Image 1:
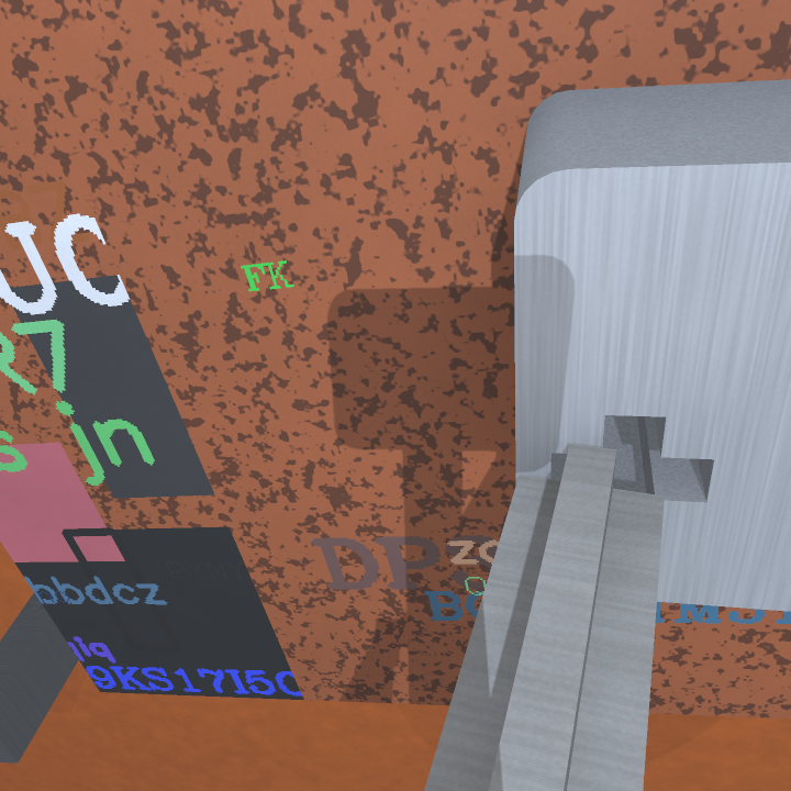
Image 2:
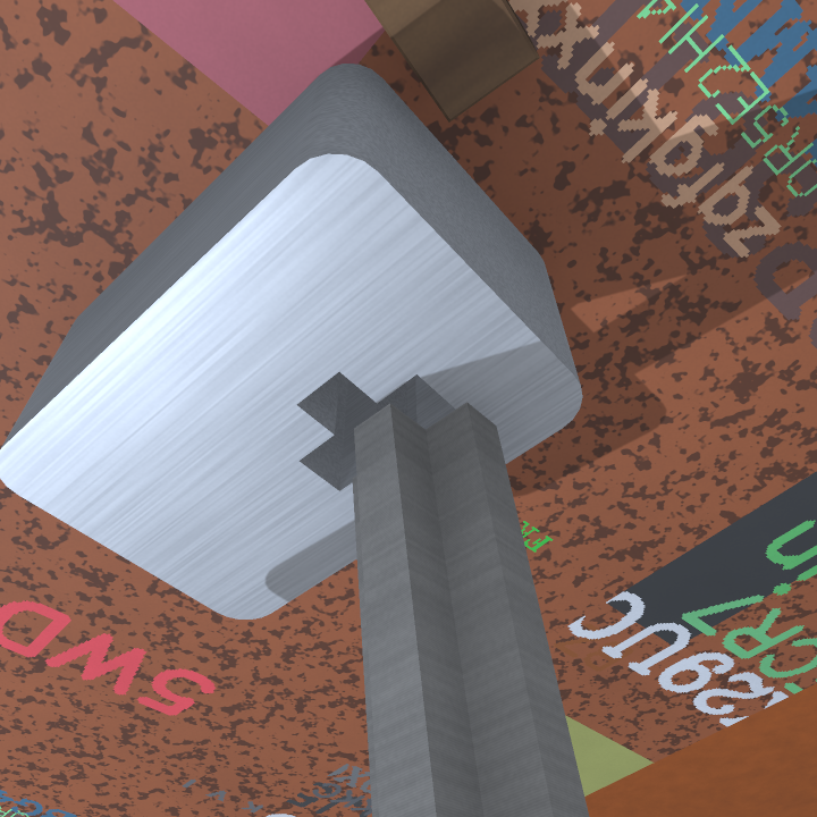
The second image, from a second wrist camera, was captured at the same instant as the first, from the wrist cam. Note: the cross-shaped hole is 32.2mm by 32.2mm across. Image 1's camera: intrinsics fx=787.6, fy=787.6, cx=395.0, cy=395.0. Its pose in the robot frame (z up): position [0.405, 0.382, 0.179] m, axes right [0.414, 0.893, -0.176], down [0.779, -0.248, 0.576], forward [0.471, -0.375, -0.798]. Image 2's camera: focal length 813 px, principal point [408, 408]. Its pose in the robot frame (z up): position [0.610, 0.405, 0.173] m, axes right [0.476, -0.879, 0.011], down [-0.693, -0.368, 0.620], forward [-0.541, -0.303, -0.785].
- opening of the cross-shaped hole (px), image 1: [629, 477]
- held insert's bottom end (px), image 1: [588, 501]
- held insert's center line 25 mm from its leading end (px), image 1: [572, 589]
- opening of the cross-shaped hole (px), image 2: [376, 436]
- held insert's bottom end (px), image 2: [422, 452]
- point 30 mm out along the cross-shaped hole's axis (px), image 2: [372, 550]
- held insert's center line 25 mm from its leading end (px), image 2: [437, 557]
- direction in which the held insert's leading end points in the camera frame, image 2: [-0.09, -0.70, 0.71]
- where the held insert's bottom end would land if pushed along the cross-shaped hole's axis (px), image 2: [422, 445]
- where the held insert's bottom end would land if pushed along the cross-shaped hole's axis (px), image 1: [588, 494]
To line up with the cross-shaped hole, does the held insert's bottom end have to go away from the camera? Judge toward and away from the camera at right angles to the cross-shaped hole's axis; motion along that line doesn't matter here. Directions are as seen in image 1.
no
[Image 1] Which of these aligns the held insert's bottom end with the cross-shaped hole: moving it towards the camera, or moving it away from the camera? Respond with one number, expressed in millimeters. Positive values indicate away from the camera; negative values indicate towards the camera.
-4.4
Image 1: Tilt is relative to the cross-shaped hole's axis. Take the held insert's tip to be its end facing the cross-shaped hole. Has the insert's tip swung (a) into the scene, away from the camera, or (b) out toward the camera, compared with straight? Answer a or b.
a
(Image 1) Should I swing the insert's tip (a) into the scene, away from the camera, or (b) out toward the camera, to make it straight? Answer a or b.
b
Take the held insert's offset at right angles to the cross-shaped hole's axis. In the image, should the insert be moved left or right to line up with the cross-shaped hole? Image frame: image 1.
Right
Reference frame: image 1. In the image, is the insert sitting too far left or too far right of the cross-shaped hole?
Left
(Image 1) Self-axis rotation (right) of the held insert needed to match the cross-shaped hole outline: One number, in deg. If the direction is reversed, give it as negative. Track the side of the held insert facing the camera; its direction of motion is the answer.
-1
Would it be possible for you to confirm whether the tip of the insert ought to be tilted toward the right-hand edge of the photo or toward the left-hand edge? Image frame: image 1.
It ought to be tilted toward the left-hand edge.
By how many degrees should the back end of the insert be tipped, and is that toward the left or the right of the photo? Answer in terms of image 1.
8°, toward the right.
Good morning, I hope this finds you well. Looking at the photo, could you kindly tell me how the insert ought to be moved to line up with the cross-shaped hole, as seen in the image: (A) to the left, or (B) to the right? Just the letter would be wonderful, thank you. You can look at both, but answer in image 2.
A
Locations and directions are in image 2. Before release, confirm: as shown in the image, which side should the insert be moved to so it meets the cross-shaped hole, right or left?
Left
